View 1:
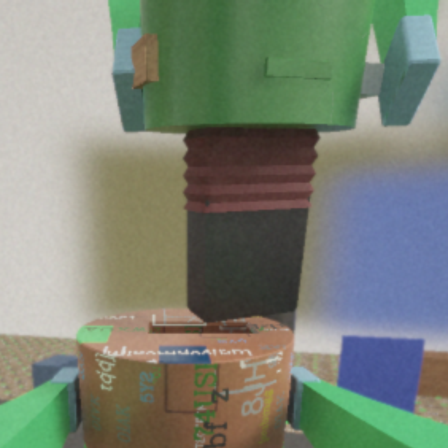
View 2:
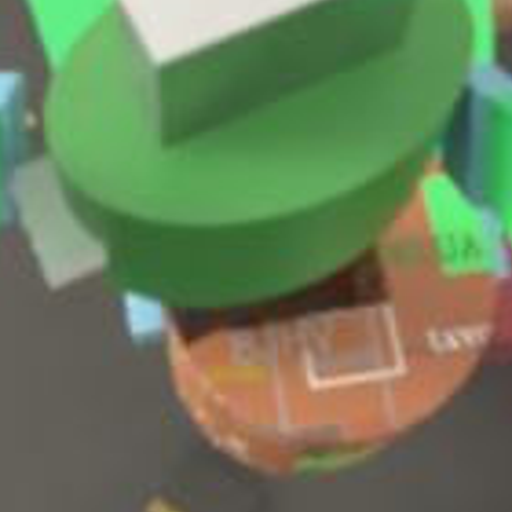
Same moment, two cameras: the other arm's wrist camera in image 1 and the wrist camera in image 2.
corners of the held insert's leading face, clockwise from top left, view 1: [189, 310], [271, 300], [294, 311], [206, 323]
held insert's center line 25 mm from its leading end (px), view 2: [248, 230]
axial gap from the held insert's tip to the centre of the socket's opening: 5.2 mm
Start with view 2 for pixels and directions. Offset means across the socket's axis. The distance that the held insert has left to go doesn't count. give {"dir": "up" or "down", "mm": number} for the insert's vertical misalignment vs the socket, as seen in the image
{"dir": "down", "mm": 1.7}
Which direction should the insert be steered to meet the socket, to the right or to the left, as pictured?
It should be steered to the right.
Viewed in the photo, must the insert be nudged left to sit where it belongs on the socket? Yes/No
No
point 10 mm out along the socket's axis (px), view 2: [308, 266]
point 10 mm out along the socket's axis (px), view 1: [202, 295]
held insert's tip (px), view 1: [241, 311]
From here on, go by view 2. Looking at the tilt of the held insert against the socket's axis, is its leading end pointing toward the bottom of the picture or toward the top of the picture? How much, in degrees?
6 degrees down
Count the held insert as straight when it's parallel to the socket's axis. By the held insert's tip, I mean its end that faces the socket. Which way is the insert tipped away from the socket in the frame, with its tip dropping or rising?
dropping
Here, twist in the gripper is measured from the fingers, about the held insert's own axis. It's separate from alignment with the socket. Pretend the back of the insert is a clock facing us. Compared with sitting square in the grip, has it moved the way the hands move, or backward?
It has moved backward, 25°.
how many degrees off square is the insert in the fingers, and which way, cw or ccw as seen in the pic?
25° ccw
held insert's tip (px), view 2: [242, 282]
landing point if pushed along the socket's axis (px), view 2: [241, 288]
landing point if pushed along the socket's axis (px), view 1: [240, 327]
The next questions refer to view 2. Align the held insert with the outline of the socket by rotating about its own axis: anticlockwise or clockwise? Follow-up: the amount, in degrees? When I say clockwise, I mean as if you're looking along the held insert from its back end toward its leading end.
18 degrees clockwise
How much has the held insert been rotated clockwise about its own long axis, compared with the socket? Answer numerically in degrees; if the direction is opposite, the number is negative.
-18
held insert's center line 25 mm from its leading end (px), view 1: [246, 227]
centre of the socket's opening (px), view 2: [303, 280]
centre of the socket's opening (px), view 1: [201, 327]
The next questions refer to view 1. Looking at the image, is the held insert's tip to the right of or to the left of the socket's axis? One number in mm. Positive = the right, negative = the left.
12.3
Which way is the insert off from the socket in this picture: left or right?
right
